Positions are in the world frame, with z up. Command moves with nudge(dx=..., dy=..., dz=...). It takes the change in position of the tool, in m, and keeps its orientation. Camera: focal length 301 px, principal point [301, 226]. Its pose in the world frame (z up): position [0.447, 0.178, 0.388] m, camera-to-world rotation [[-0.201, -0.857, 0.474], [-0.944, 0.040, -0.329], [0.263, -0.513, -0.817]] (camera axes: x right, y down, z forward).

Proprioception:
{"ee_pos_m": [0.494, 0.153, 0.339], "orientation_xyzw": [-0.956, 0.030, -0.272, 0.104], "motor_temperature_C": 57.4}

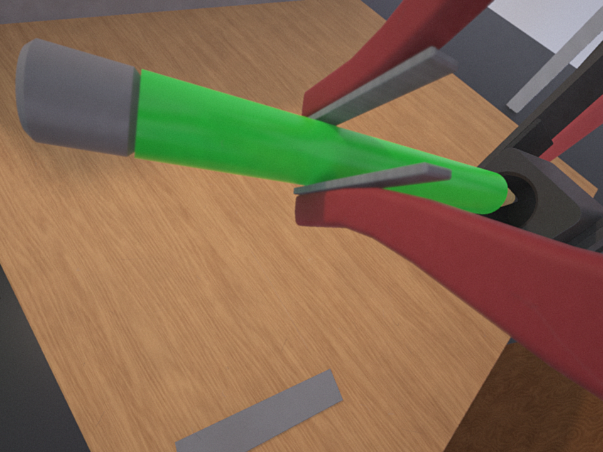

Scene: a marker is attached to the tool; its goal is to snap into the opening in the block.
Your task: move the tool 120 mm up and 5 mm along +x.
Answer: nudge(dx=0.005, dy=0.000, dz=0.120)
